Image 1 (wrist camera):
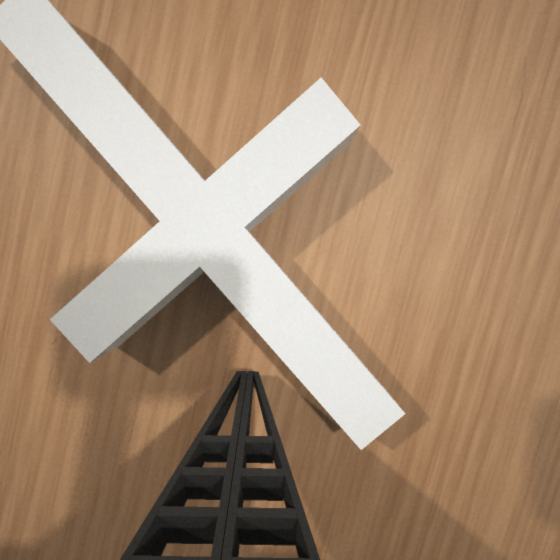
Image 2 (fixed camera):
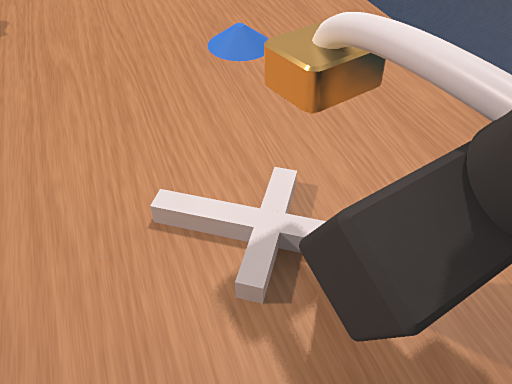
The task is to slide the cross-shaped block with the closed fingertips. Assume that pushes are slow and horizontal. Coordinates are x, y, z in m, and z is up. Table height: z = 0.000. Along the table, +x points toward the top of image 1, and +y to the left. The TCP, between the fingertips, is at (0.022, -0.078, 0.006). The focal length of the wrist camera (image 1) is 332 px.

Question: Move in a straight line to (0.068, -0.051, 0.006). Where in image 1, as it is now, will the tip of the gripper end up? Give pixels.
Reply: (160, 229)

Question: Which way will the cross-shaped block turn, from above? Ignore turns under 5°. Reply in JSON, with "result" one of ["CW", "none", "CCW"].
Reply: {"result": "CW"}

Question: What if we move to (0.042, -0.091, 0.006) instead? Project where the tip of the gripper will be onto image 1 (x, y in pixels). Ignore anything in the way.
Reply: (289, 311)
